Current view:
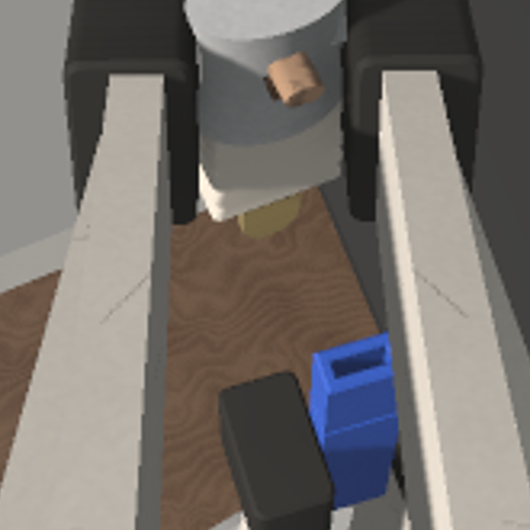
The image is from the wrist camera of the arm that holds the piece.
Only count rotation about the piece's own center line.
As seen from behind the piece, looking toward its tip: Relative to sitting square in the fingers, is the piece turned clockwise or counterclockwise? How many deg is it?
22 degrees counterclockwise
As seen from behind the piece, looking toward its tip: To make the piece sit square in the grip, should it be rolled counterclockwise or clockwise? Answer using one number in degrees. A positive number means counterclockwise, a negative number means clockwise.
-22
